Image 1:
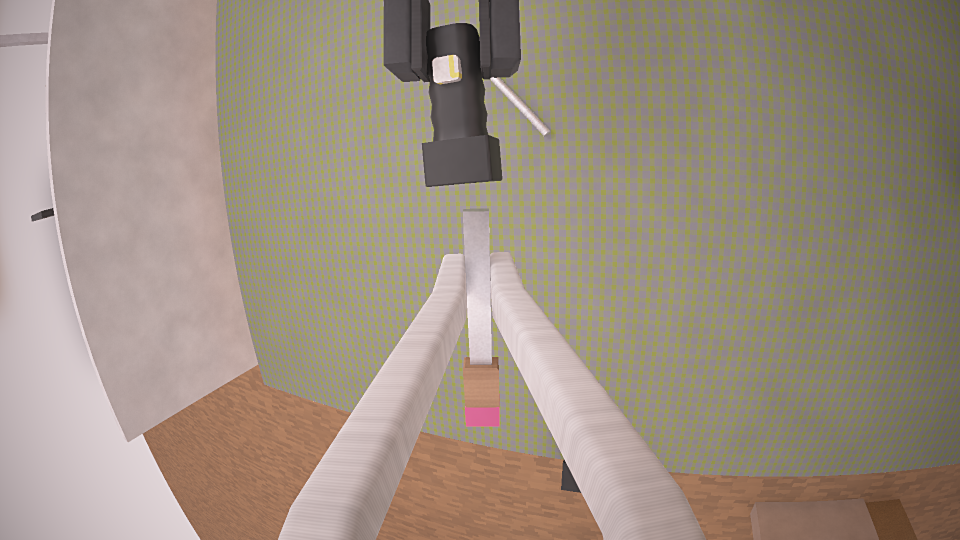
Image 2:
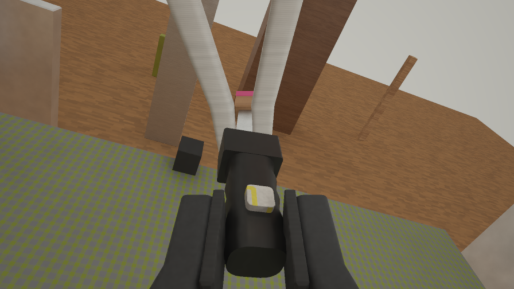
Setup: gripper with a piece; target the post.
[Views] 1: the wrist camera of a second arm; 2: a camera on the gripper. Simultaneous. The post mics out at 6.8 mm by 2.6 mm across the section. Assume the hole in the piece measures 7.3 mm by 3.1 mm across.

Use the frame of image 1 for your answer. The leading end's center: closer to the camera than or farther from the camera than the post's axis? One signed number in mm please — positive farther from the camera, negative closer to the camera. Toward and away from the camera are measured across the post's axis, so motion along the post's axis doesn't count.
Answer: -8.8

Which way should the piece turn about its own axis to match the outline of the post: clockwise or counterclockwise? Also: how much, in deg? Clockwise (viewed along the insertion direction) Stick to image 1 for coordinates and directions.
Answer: counterclockwise, 13 degrees

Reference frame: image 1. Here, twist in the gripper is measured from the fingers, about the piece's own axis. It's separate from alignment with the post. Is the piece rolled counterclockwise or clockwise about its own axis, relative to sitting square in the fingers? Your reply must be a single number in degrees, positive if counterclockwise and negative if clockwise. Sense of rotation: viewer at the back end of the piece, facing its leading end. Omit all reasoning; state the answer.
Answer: -13

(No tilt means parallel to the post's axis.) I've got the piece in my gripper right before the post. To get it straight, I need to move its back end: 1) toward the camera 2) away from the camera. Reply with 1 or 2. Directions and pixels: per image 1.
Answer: 1

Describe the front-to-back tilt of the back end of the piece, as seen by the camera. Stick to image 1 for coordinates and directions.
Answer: Leaning away from the camera

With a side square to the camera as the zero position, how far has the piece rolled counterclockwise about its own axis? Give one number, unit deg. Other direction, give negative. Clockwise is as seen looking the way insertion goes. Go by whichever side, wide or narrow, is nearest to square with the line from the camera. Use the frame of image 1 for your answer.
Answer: -17
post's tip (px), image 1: (475, 210)
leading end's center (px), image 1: (465, 183)
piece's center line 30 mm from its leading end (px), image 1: (454, 61)
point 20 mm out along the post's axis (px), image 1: (473, 134)
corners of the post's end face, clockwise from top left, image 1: (463, 208), (488, 208), (488, 211), (462, 211)
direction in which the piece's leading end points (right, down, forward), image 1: [0.08, 0.98, 0.20]
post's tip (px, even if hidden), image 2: (242, 159)
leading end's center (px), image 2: (247, 147)
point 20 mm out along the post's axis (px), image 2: (240, 192)
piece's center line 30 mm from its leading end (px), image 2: (253, 230)
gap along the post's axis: 9.3 mm
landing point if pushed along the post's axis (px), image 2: (248, 135)
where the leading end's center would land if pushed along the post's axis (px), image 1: (466, 220)

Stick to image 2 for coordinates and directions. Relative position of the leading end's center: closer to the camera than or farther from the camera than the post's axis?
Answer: closer
